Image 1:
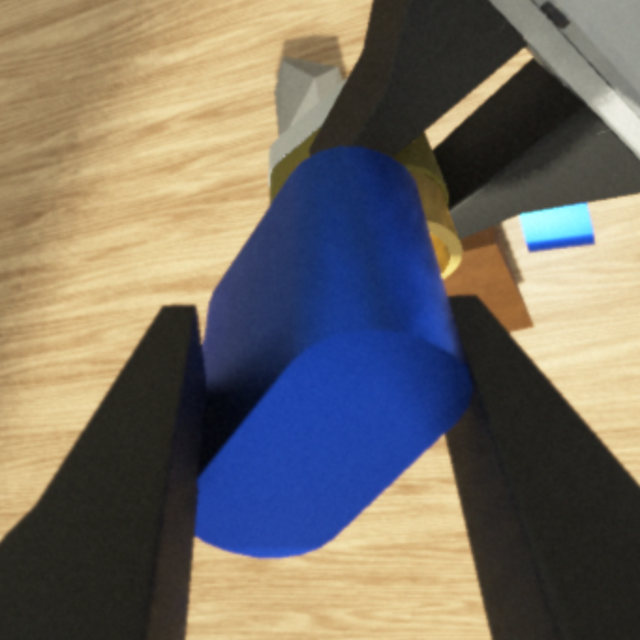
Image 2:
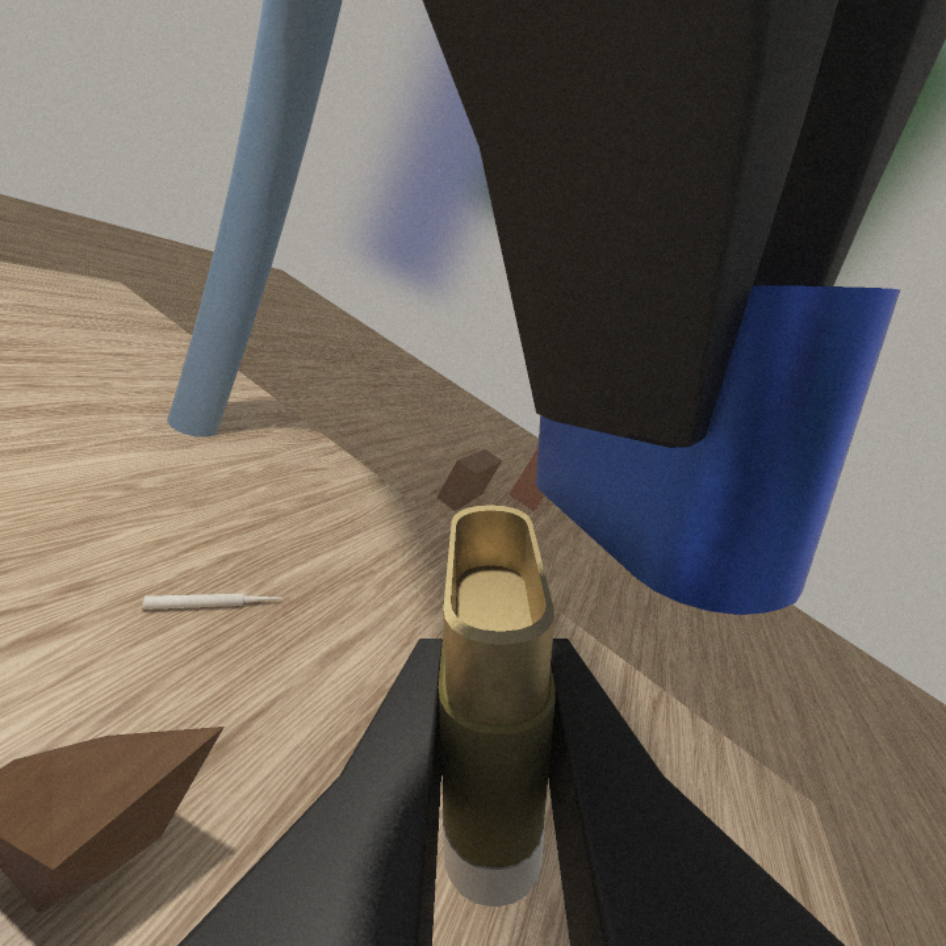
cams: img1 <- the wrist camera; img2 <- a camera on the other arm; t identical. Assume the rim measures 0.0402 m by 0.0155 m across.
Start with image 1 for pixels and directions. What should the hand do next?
Turn the grasped lid 17° clockwise, as seen from its rear end. Shift the grasped lid 9 mm to the right and 20 mm away from the viewer. Then push it straight on.
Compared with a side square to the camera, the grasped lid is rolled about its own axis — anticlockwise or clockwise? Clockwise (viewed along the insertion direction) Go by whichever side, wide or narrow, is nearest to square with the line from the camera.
Clockwise
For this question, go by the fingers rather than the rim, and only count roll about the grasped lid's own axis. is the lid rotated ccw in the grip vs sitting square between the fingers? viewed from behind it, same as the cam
no
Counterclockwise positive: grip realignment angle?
+29°
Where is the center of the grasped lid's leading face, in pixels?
[308, 257]
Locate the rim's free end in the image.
[365, 292]
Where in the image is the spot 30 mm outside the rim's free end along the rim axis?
[392, 456]
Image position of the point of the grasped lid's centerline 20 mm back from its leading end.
[312, 370]
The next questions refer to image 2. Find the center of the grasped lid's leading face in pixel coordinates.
[639, 519]
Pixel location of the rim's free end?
[494, 557]
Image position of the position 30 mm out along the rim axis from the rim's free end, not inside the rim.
[498, 377]
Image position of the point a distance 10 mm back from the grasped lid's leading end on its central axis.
[649, 455]
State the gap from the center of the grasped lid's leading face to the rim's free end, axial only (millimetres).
10
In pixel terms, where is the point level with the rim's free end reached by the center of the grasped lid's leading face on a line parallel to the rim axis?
[630, 576]
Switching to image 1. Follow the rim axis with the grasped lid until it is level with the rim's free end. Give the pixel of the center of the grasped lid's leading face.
[305, 214]
